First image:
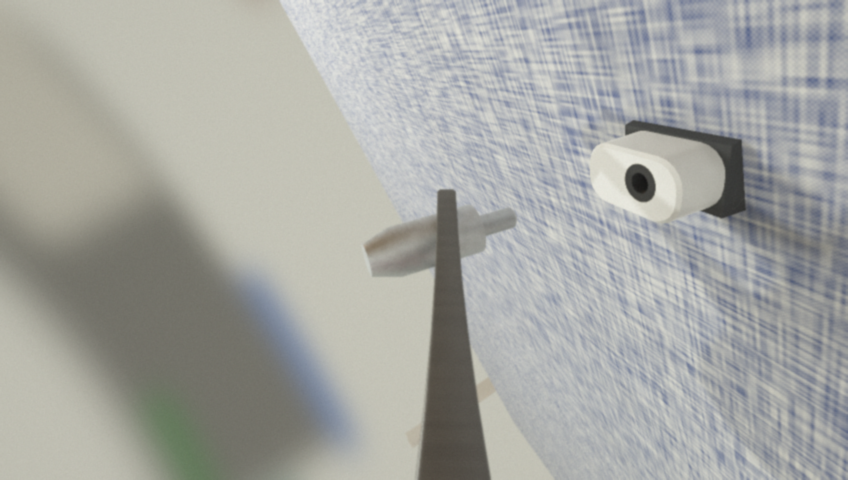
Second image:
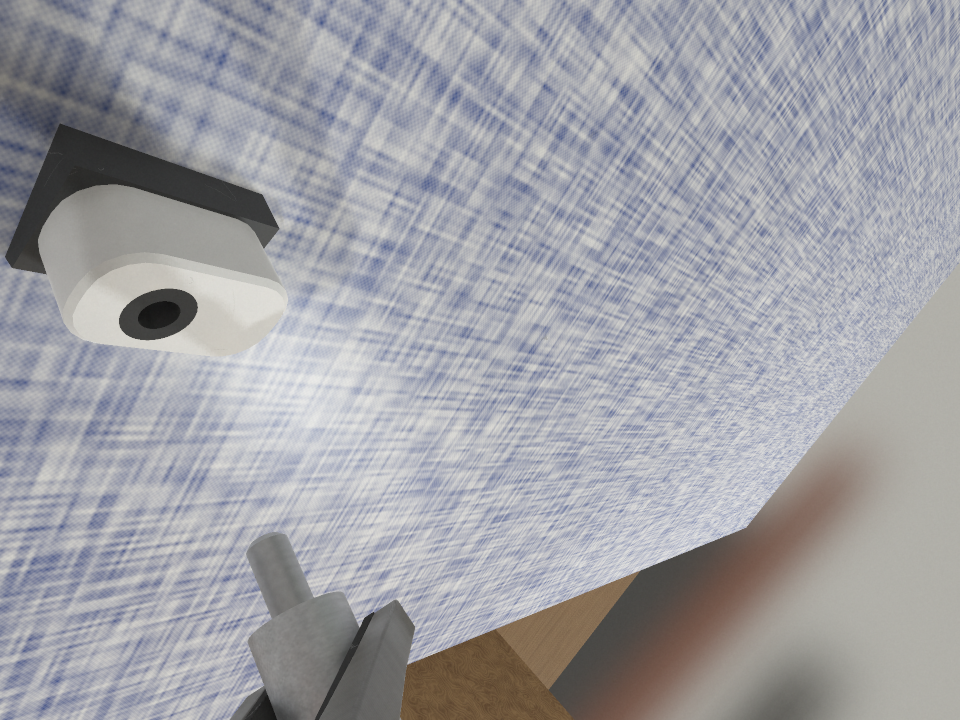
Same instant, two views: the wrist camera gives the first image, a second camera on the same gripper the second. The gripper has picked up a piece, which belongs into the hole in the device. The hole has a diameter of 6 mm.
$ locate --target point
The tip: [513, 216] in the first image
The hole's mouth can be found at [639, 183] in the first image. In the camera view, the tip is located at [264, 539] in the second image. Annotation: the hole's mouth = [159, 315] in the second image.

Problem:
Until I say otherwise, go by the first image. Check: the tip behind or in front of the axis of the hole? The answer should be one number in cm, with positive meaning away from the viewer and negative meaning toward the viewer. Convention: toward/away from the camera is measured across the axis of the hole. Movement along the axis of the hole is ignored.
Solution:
0.17

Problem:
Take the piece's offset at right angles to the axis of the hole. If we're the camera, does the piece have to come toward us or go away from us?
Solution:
toward us

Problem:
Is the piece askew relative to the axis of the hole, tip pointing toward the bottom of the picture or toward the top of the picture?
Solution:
down

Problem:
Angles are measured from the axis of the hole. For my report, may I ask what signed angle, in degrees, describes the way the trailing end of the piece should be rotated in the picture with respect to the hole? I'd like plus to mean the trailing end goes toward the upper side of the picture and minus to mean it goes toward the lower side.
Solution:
-2°

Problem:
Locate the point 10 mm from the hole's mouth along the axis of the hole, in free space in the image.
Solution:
[609, 193]

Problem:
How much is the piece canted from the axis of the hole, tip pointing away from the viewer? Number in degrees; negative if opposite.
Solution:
0

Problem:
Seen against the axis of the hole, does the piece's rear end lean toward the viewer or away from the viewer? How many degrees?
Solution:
0°

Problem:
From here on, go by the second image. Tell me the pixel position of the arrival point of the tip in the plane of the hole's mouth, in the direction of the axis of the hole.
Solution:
[171, 324]

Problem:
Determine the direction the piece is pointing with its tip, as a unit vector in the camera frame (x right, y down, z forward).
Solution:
[-0.48, -0.78, 0.39]

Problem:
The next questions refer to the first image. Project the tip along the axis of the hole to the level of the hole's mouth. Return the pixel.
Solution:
[632, 175]

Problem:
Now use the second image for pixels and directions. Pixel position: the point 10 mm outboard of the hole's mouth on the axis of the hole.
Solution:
[181, 366]

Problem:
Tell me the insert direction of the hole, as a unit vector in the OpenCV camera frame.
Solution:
[-0.50, -0.76, 0.42]

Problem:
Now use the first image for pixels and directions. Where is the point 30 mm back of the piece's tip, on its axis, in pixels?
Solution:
[403, 249]

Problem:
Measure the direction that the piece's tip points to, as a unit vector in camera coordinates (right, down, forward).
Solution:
[0.93, -0.28, 0.23]

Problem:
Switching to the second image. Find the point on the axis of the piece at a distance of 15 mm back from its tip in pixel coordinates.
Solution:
[310, 648]

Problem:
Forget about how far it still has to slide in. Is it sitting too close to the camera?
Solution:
No

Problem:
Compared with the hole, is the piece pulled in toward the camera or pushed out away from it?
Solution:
Pushed out

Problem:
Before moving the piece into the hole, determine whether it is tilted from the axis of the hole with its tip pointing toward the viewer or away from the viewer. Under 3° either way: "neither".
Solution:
neither
